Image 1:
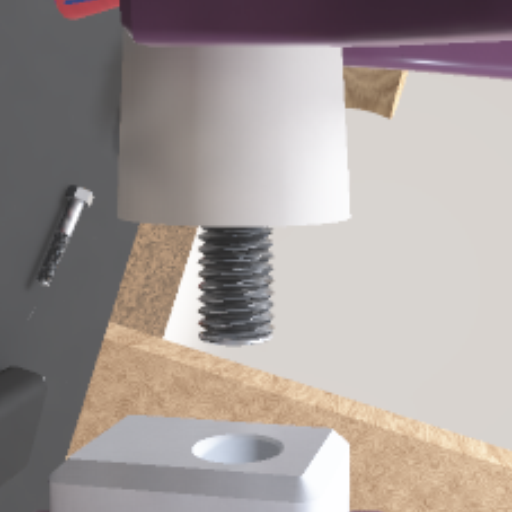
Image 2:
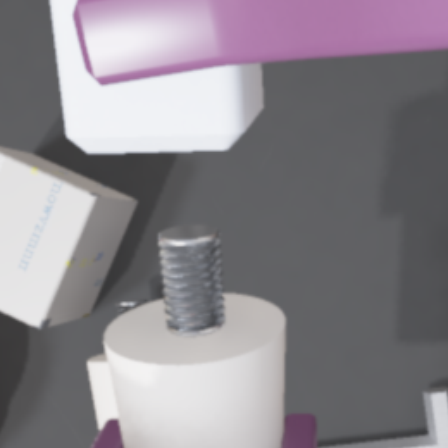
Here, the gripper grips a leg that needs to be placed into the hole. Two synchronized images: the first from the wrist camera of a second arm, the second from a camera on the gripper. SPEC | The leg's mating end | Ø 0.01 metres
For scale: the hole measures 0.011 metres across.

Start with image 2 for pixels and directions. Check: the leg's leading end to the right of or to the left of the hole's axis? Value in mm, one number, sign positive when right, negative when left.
0.1
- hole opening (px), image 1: (238, 447)
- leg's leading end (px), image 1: (236, 338)
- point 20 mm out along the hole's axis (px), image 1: (238, 299)
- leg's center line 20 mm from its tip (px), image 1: (235, 183)
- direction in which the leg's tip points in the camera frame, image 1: [-0.02, 0.99, 0.16]
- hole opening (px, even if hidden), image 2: (181, 139)
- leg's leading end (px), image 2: (188, 232)
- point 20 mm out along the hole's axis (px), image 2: (190, 263)
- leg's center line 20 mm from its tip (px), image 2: (198, 347)
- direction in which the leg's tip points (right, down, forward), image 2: [-0.03, -0.96, -0.27]
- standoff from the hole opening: 14.9 mm
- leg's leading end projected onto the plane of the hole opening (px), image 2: (181, 139)
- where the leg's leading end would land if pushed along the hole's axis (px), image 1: (236, 447)
